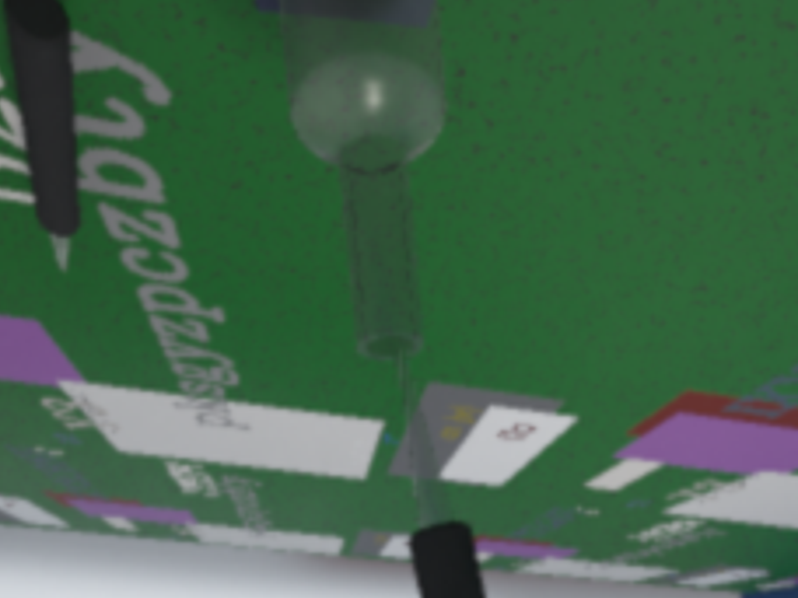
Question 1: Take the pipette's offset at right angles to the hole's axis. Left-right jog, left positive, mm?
2 mm

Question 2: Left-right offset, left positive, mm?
-2 mm

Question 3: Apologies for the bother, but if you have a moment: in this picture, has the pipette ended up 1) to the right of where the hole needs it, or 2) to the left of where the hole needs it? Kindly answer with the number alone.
1

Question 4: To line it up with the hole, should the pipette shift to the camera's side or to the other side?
the other side

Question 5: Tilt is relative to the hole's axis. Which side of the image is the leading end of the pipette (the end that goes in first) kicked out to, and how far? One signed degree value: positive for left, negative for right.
7°
